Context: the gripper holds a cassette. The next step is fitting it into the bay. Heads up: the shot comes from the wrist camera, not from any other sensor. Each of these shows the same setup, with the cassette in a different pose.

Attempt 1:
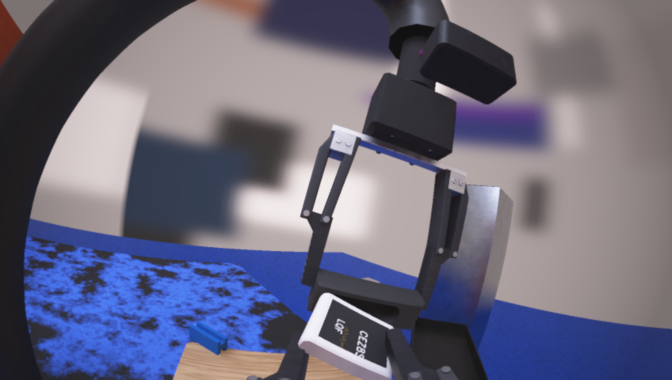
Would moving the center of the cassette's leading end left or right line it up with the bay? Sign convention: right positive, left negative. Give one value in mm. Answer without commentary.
2.7
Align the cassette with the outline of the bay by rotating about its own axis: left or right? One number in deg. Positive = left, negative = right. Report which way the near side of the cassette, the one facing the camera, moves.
12
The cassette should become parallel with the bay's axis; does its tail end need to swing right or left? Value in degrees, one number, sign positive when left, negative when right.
-14
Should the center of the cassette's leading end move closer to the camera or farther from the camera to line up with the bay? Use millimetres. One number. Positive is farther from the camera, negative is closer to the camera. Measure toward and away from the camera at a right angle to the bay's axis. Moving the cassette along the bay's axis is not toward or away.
-0.6

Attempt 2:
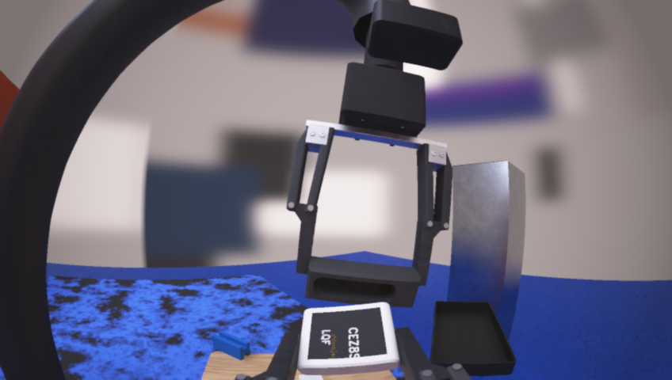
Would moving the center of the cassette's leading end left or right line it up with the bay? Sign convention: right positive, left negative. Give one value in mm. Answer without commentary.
7.2
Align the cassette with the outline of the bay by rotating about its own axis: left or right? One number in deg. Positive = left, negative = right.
-16
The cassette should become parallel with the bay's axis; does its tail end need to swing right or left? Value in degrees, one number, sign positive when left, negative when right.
-2
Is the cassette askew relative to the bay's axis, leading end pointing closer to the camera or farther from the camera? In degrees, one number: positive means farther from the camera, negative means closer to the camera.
-14
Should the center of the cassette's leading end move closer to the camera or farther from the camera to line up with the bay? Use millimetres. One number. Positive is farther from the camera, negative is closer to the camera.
-6.1

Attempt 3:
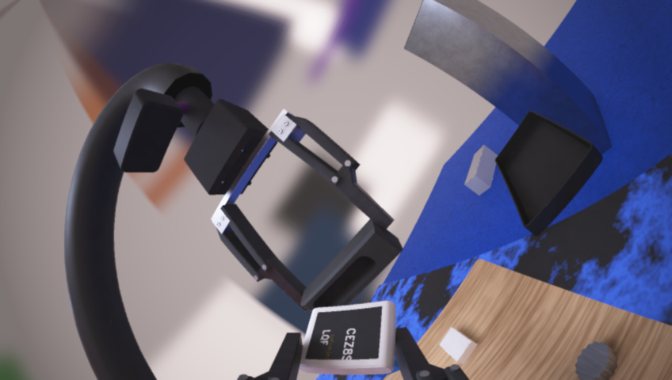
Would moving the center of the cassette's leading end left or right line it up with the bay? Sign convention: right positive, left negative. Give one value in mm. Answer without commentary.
-6.6
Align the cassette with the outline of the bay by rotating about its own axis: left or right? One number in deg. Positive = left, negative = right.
31
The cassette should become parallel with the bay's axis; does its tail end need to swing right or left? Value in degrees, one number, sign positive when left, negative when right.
-8
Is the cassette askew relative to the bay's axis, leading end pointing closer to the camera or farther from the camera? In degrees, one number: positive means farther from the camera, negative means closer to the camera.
-16
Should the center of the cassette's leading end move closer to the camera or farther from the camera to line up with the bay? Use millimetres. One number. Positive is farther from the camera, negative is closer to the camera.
-6.8
